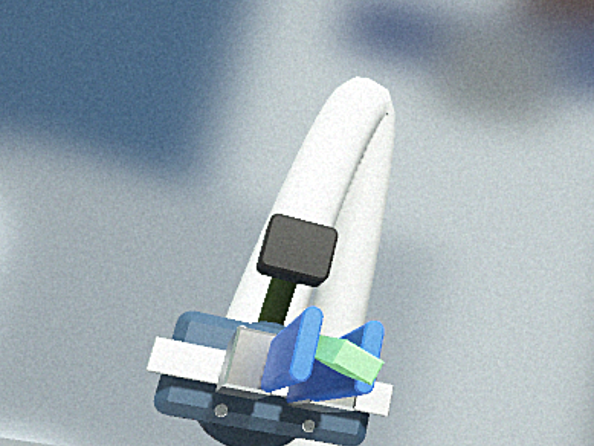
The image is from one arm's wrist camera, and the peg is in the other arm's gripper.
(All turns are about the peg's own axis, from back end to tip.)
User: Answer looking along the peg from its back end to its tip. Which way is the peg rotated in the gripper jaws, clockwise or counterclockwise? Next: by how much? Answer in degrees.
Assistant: counterclockwise, 17°
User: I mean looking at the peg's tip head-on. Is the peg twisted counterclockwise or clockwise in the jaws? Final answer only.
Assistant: clockwise
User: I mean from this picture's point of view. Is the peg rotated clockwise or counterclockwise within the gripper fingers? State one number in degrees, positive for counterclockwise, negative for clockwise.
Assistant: -17
